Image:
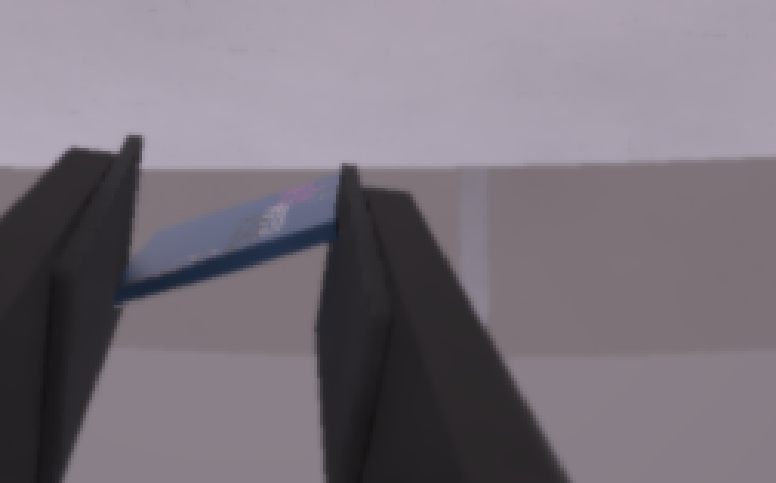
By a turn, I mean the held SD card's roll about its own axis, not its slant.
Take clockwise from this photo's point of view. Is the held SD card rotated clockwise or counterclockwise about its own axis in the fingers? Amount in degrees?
26 deg counterclockwise
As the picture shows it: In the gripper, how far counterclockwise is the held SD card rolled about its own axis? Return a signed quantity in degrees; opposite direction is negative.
26
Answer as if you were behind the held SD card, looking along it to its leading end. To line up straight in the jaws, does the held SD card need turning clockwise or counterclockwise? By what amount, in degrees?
26 deg clockwise
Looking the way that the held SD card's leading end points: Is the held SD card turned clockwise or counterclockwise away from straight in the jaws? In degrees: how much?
26 deg counterclockwise
